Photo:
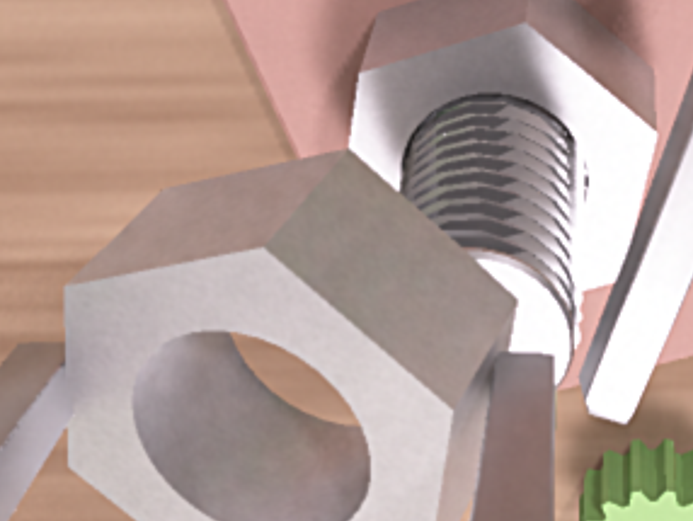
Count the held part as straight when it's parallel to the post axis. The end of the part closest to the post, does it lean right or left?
It leans right.
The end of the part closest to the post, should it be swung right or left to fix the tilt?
It should be swung left.
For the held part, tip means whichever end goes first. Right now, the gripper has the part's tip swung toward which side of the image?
Right
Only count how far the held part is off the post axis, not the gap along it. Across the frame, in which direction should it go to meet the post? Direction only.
right
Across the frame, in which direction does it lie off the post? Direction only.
left
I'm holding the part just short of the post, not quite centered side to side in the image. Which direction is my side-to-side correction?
Rightward.
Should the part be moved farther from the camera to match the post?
Yes
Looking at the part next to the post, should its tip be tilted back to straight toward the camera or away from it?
Its tip should be tilted back away from the camera.
